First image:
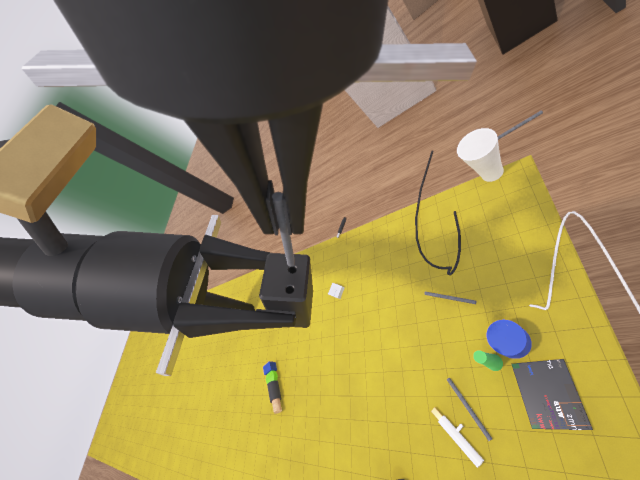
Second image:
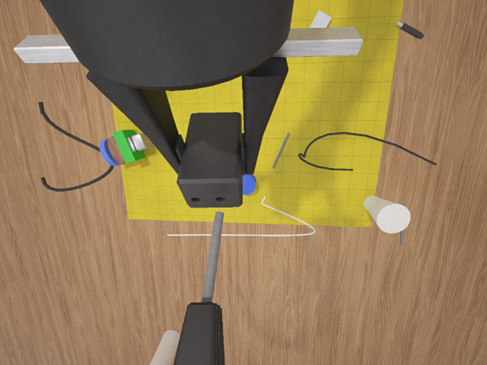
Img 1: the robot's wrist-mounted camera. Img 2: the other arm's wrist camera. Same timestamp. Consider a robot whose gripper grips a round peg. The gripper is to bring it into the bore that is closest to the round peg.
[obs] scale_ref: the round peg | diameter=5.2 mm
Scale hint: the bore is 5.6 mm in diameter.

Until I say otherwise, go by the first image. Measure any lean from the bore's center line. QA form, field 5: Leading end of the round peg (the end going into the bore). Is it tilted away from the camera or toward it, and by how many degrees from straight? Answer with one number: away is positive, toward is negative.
5°
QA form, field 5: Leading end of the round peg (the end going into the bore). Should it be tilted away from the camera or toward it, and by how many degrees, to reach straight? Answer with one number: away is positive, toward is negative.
-5°
